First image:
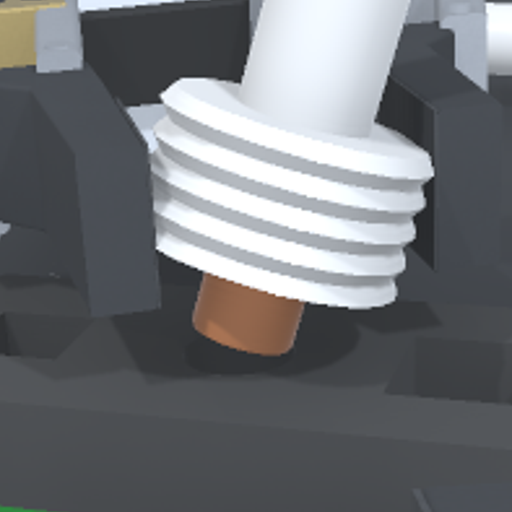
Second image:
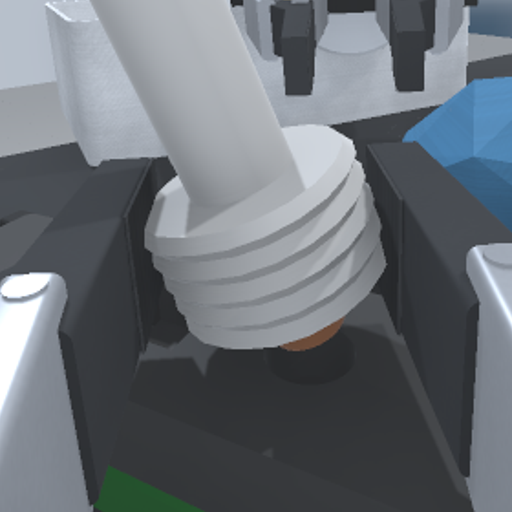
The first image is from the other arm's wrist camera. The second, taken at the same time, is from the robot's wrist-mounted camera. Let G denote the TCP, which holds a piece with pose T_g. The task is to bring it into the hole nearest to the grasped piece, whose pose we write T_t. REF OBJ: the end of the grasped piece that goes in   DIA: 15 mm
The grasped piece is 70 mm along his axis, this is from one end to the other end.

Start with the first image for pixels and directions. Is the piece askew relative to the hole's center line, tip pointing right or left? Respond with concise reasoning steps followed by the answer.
Tip at (241, 335)
30 mm back along its center line: (298, 133)
If it were straight, that would be at (229, 132)
The difference has a component of 69.7 px right
At about 7.32 px/mm, that's 69.7 / 7.32 = 9.5 mm
Its back end leans asin(9.5 / 30) = 18° that way, so its tip points left
So: left
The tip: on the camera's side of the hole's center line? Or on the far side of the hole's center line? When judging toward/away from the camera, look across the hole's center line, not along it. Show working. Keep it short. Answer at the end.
The first image: tip at (241, 335), hole at (239, 351)
The second image: tip at (309, 321), hole at (309, 352)
Let g be the gap along the axis, d the offset away from the first image's camera, and s the offset to the right in the first image
s ≈ 0.4 mm
In the first image it looks 2.3 mm out along the axis: 0.92 g + 0.4 d = 2.3
In the second image it looks 5.4 mm out along the axis: 0.79 g - 0.61 d + 0.08 s = 5.4
Solving: g = 4.0 mm, d = -3.6 mm
So: camera's side
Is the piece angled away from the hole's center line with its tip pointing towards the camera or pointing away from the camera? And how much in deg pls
towards, 6°
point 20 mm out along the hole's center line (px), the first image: (231, 222)
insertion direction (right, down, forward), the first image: [0.06, 0.89, 0.45]
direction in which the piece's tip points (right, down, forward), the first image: [-0.26, 0.90, 0.34]
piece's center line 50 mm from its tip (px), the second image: (197, 82)
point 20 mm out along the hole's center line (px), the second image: (306, 254)
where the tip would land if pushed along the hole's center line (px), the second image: (309, 340)
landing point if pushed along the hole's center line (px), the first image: (242, 361)
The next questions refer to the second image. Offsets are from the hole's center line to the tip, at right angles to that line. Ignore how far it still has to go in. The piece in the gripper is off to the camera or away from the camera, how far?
Away from the camera, 3.6 mm.
